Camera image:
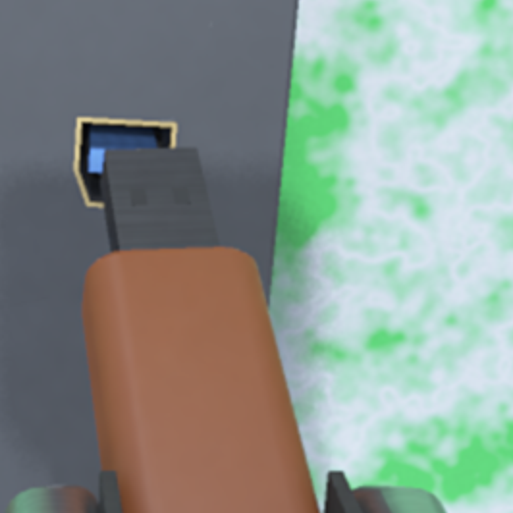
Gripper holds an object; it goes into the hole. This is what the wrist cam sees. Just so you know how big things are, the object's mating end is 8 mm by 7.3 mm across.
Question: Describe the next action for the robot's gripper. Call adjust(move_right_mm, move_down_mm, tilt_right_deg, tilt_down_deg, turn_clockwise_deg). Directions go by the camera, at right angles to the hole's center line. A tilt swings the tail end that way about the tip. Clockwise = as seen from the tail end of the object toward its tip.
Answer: adjust(-1.7, 1.0, -7, -33, 2)
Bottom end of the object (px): [145, 175]
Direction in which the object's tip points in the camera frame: [-0.05, -0.71, 0.70]
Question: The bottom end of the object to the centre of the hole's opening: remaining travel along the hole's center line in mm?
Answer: Can't tell exactly when looking along the axis: probably 0 to 13 mm. A side view would help.
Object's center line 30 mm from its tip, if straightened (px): [168, 294]
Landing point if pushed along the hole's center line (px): [141, 154]
